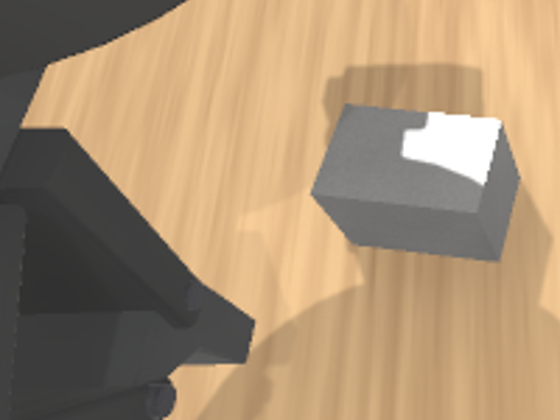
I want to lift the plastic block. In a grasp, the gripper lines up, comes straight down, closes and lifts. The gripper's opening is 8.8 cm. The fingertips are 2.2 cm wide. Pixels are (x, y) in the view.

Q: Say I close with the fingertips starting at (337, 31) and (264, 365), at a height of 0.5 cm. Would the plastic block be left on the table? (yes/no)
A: yes
